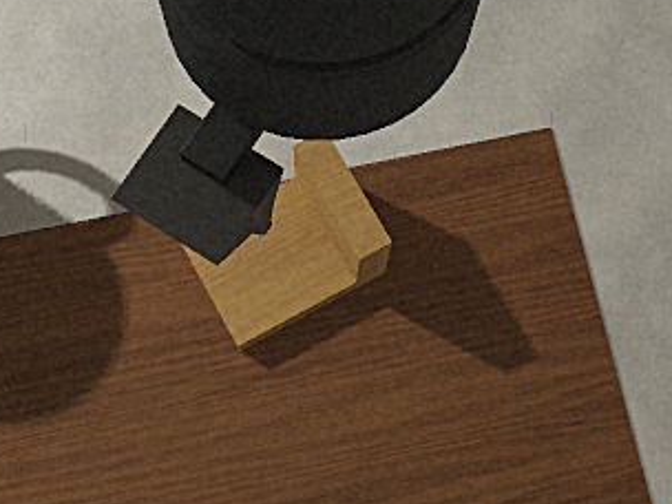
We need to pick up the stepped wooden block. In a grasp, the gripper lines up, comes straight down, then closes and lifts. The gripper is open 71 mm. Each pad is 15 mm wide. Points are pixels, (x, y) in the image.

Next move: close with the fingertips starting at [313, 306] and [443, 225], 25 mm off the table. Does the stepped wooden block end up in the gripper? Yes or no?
Yes
